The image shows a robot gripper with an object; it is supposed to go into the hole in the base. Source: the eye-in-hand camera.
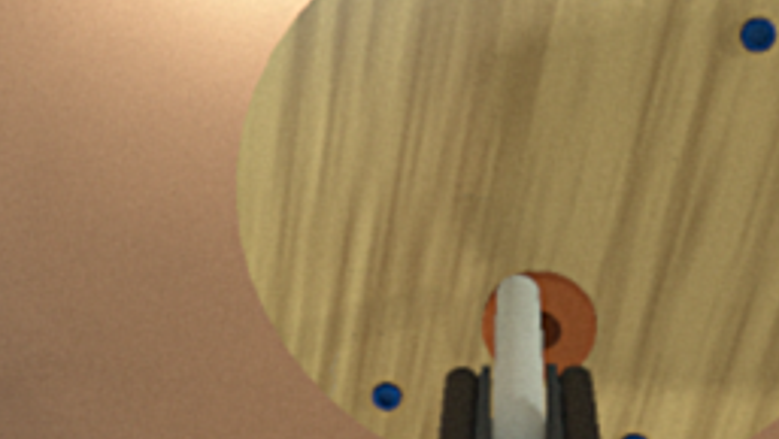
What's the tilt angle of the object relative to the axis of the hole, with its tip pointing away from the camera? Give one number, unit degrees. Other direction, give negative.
3.6

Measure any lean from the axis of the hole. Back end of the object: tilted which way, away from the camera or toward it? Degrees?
Toward the camera, 3.6°

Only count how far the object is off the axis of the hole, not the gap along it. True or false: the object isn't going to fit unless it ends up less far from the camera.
False

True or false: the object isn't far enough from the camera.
True

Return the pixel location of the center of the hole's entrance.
(538, 330)

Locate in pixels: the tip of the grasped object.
(517, 294)

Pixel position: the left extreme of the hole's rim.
(515, 327)

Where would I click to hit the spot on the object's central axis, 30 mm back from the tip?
(518, 400)

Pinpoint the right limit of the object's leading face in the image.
(538, 296)

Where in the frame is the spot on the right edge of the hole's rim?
(561, 333)

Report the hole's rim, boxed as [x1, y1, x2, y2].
[515, 310, 561, 350]

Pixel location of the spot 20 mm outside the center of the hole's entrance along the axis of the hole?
(530, 404)

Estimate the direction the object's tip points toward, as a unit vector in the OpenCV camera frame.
[-0.02, -0.38, 0.93]

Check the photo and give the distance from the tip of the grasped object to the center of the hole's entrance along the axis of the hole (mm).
4 mm

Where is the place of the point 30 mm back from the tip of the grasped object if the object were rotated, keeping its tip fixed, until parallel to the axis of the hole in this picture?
(499, 411)

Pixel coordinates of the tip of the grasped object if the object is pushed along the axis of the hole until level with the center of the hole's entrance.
(519, 281)
